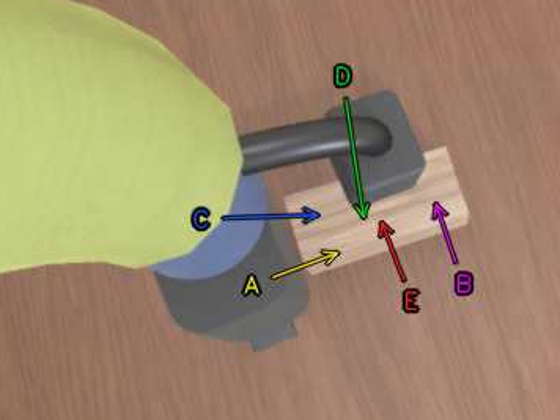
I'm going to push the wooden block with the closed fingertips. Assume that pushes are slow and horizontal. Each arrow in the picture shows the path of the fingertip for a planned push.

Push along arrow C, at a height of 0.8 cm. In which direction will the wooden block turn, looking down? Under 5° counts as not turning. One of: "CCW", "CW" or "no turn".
no turn
